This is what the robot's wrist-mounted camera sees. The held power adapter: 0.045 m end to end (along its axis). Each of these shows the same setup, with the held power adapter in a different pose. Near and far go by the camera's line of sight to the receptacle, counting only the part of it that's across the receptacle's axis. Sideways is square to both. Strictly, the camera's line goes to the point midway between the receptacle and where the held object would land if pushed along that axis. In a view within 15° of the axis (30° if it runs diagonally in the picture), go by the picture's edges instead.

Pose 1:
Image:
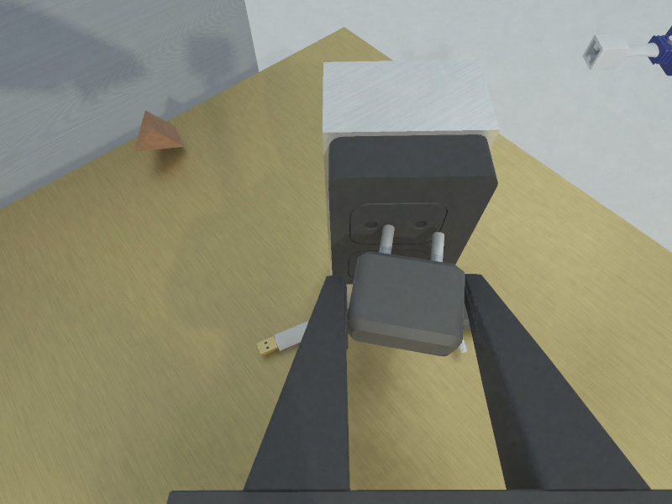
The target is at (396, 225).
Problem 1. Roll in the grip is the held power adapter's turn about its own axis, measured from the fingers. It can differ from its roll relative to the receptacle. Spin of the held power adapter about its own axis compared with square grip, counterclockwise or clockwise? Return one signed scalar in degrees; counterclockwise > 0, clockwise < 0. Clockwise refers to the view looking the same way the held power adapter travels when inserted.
0
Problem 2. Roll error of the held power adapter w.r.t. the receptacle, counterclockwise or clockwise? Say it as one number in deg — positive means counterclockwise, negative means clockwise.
0
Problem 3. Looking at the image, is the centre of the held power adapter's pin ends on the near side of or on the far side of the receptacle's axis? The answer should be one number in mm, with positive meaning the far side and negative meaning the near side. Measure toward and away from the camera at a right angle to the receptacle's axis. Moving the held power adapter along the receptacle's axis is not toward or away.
1
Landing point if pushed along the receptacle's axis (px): (413, 225)

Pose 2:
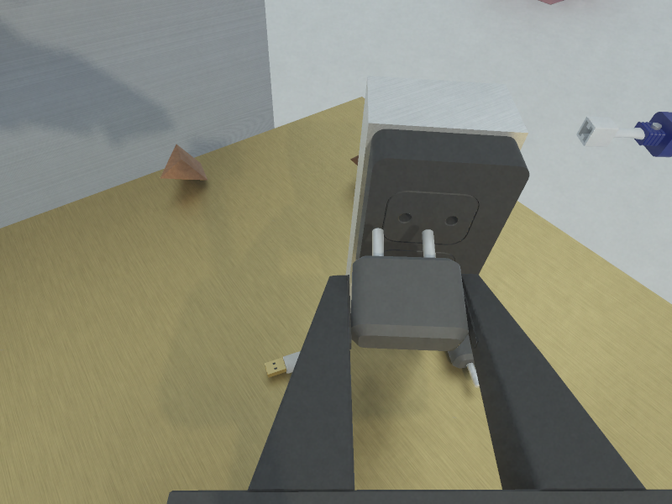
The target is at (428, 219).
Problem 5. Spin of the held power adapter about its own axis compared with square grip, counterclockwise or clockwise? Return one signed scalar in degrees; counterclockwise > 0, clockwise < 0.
0
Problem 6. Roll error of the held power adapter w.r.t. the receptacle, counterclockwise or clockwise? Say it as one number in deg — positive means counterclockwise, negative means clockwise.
3
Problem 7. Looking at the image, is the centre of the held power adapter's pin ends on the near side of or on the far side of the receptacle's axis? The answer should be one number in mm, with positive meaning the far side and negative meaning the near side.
-5
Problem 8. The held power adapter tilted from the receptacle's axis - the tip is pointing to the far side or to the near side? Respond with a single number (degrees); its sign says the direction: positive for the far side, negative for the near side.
-8
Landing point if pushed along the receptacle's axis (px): (401, 214)

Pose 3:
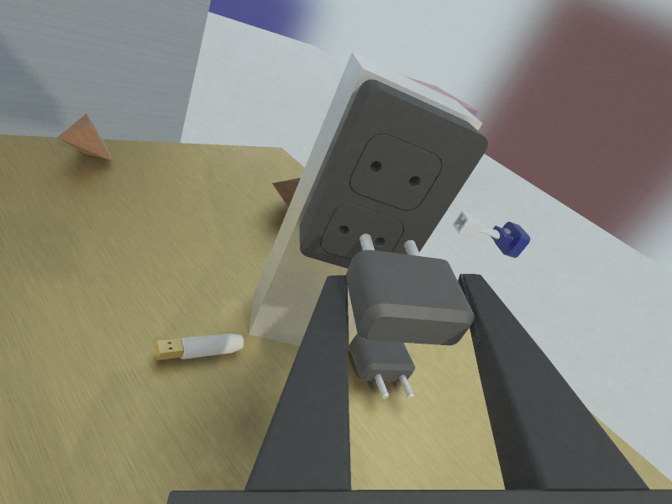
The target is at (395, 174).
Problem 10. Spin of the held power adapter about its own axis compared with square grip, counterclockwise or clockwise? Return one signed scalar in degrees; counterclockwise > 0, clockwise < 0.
-16
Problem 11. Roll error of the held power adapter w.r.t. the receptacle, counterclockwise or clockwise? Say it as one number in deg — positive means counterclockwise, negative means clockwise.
9
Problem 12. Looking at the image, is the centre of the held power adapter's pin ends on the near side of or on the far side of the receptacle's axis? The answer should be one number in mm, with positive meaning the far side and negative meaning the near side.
11
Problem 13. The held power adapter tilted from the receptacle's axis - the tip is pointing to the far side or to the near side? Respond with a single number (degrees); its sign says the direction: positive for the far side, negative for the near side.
-7
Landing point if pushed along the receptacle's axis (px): (376, 207)

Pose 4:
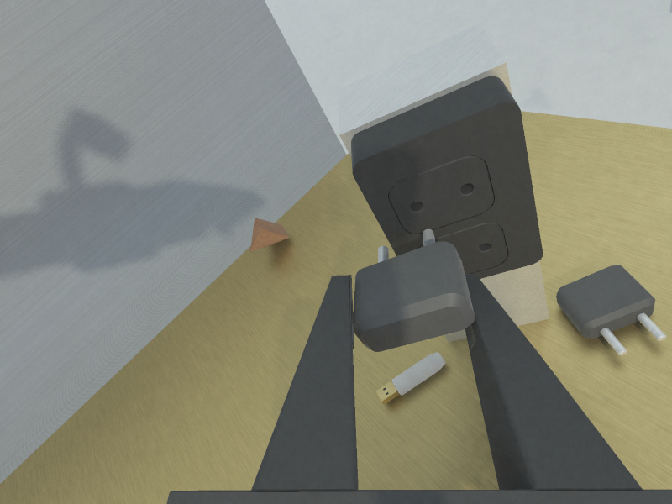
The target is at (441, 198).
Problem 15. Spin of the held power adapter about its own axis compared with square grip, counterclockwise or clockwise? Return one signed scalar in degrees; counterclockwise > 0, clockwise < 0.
29
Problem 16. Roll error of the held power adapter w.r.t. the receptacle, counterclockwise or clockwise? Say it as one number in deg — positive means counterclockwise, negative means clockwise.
4
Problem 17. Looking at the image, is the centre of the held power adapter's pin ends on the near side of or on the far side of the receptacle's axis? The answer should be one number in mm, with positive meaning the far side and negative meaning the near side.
14
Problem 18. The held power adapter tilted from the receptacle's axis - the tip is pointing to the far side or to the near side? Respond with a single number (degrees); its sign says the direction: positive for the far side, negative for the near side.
7
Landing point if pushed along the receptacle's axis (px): (403, 233)

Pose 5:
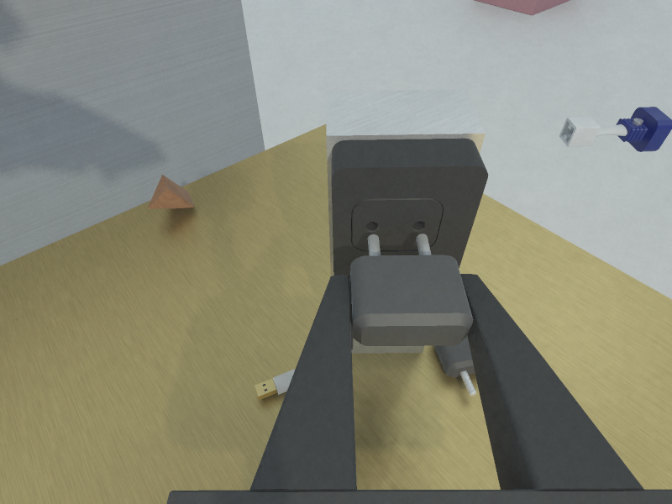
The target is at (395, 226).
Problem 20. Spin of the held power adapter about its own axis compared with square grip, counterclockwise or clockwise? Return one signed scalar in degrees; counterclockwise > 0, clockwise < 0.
0
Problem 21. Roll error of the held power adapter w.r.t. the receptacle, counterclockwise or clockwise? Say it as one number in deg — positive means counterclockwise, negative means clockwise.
0
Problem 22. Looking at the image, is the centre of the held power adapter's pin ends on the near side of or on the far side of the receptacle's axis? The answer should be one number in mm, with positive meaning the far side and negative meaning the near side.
0
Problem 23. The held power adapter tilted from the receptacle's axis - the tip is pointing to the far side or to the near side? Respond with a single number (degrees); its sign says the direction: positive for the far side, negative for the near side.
0
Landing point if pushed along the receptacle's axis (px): (395, 226)
